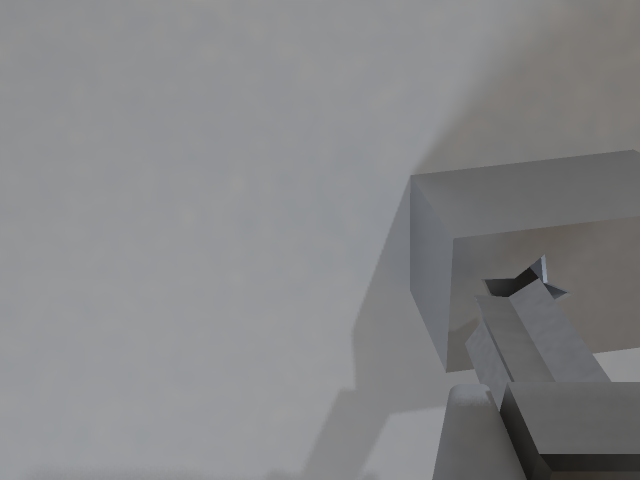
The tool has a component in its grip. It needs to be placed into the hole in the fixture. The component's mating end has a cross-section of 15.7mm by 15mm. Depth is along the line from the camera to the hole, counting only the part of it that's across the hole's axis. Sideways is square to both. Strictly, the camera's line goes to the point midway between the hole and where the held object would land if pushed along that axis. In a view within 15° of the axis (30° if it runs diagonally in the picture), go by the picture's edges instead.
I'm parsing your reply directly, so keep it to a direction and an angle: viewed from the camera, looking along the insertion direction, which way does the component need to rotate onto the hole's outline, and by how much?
counterclockwise 5°
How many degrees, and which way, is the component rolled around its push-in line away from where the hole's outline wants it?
5° clockwise.
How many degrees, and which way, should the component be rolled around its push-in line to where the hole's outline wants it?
5° counterclockwise.
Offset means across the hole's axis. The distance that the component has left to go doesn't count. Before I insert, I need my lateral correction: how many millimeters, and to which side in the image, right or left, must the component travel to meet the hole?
3 mm, right
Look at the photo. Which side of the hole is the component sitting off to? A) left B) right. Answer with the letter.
A
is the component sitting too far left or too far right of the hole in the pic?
too far left
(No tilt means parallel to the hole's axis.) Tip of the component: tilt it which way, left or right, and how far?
4° to the left
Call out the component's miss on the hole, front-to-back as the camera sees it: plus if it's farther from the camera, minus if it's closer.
-6 mm
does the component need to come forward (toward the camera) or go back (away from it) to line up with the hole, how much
back, 6 mm
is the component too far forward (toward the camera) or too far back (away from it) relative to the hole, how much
too far forward, 6 mm
